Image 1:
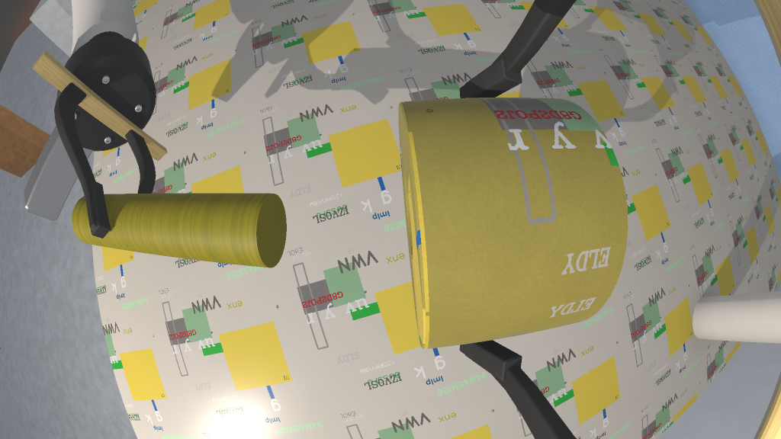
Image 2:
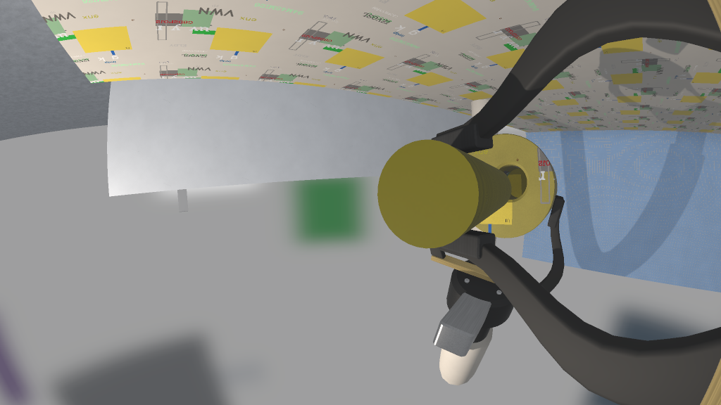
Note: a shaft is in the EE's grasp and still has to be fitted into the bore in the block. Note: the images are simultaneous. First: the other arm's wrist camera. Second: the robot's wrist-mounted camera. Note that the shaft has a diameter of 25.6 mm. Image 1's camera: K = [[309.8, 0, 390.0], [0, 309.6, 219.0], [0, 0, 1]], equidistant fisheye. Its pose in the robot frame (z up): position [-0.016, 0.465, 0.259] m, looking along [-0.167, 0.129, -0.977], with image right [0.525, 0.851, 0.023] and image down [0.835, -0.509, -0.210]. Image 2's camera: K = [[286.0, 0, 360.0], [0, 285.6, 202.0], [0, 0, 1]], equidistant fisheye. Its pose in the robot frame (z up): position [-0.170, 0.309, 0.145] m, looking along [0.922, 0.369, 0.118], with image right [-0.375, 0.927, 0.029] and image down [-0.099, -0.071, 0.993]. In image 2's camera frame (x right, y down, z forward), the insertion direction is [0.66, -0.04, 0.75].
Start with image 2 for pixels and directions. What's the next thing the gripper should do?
Swing the shaft's back end 7 deg left, pivoting on its tip. Shift the shaft 2.5 mm right and 5.2 mm up in the image. Then slide it straight in.
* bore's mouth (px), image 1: (408, 214)
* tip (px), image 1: (273, 230)
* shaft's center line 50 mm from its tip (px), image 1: (168, 224)
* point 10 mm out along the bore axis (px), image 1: (379, 217)
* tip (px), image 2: (491, 189)
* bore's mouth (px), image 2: (509, 182)
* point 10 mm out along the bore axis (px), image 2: (507, 181)
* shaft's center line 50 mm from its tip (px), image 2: (476, 190)
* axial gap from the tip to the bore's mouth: 46.5 mm
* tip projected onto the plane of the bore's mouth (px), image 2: (506, 188)
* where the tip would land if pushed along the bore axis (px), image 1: (409, 218)
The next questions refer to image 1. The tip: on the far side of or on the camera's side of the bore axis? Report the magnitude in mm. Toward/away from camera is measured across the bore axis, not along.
camera's side, 5.7 mm
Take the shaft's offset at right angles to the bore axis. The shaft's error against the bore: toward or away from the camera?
Toward
